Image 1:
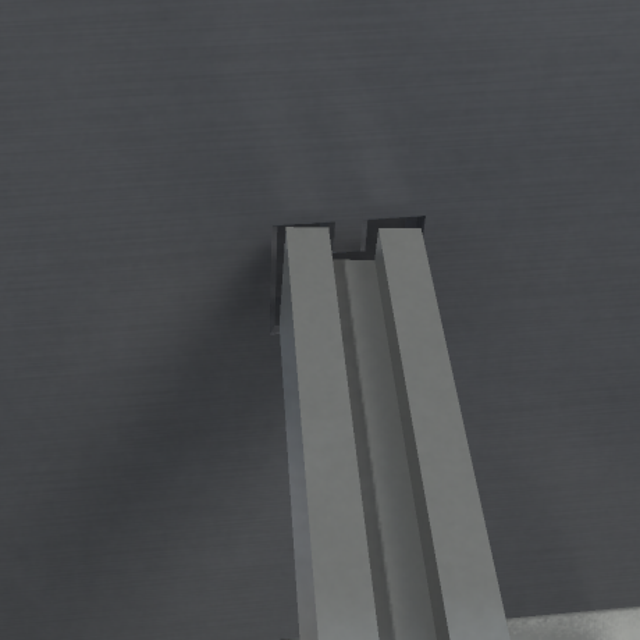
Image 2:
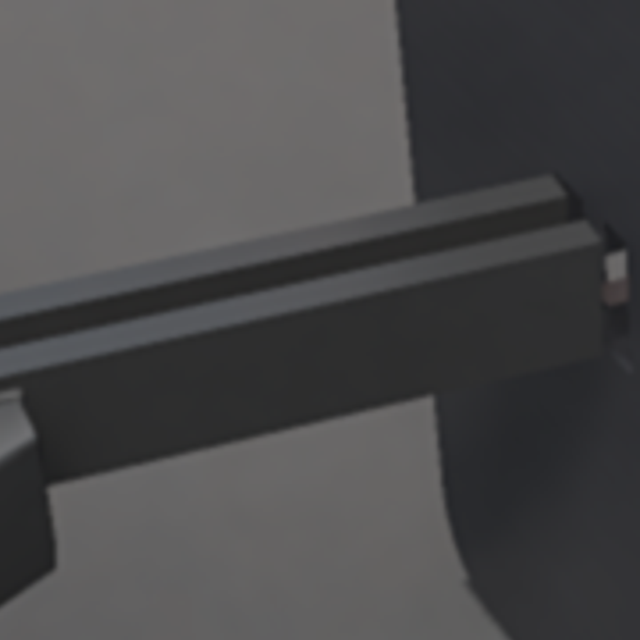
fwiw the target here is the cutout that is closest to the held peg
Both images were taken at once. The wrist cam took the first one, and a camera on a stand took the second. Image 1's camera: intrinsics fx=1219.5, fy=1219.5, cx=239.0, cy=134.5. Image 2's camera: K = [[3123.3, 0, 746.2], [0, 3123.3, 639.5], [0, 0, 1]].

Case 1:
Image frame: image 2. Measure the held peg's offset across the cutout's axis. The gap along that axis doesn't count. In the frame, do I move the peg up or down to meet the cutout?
down
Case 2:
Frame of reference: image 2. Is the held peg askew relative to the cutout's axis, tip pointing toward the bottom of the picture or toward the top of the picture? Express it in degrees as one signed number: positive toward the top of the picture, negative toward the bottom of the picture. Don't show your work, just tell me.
-4
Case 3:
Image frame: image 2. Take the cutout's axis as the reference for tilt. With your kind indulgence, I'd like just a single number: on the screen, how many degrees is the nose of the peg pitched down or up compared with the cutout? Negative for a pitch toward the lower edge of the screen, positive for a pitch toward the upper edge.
-4°
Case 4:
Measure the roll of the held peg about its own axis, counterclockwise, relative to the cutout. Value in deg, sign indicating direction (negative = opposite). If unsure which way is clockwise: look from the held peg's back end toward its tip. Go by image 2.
-2
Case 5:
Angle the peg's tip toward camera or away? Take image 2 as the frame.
away
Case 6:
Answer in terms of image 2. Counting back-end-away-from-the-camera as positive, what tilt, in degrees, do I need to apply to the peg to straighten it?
-3 degrees
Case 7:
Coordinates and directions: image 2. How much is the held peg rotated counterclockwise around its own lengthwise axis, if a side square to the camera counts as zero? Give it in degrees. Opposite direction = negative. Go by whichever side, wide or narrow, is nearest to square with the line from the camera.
-35
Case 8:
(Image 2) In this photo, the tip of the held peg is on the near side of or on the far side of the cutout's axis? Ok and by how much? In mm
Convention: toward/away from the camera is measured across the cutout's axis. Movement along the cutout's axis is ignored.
Near side, 0.8 mm
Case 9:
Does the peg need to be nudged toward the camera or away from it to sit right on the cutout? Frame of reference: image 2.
Away from it
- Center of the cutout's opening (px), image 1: (345, 277)
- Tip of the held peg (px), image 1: (348, 278)
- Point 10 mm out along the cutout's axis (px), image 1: (361, 346)
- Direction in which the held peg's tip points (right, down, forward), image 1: [-0.02, -0.59, 0.81]
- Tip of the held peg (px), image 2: (577, 265)
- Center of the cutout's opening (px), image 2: (593, 273)
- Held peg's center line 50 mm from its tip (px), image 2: (101, 372)
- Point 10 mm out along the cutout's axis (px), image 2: (505, 299)
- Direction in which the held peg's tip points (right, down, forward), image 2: [0.91, -0.25, 0.32]
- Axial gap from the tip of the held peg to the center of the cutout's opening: 1.7 mm
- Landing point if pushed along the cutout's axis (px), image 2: (592, 260)
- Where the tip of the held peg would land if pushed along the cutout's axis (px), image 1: (345, 266)
